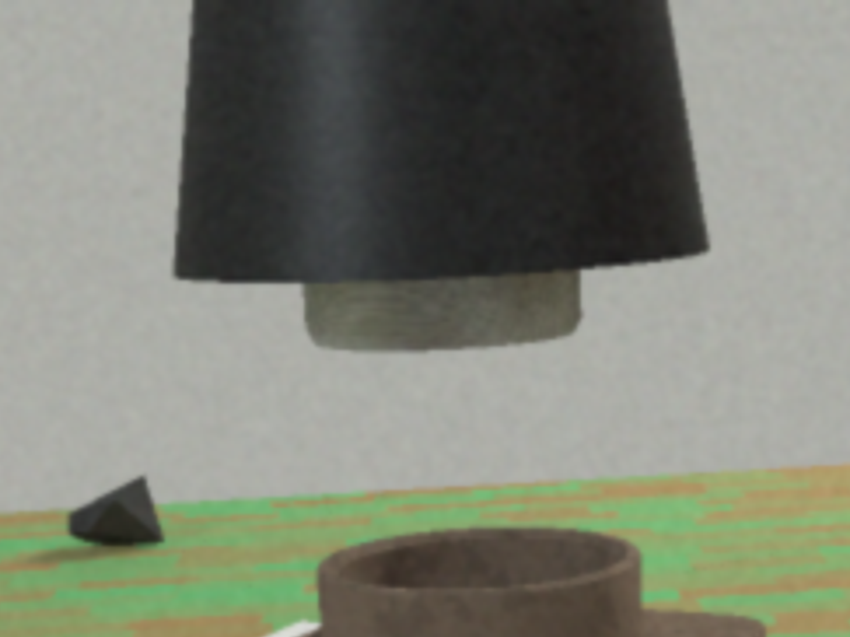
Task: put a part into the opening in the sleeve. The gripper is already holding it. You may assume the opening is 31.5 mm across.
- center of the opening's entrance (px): [478, 556]
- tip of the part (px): [444, 336]
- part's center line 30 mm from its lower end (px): [430, 38]
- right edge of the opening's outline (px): [618, 549]
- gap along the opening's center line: 0.0235 m
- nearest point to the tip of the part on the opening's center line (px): [468, 339]
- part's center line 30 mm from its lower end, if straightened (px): [429, 38]
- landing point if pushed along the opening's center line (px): [455, 548]
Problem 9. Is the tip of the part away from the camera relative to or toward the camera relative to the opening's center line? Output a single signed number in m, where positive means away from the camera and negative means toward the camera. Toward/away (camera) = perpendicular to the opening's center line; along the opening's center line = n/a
0.0053
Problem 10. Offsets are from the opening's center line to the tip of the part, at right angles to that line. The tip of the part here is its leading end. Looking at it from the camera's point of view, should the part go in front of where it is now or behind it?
front
